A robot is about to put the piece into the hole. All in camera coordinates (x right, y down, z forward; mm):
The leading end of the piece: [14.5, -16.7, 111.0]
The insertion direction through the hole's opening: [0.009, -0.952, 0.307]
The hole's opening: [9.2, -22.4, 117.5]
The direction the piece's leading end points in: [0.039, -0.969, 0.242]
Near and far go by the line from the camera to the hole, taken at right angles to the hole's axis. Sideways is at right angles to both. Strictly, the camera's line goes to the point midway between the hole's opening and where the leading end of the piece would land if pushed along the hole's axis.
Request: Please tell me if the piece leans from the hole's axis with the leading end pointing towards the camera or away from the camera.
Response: towards
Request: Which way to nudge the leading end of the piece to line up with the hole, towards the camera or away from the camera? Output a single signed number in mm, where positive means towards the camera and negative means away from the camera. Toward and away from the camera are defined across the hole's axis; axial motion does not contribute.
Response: -4
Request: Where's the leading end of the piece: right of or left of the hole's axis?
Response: right
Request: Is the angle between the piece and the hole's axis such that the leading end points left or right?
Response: right
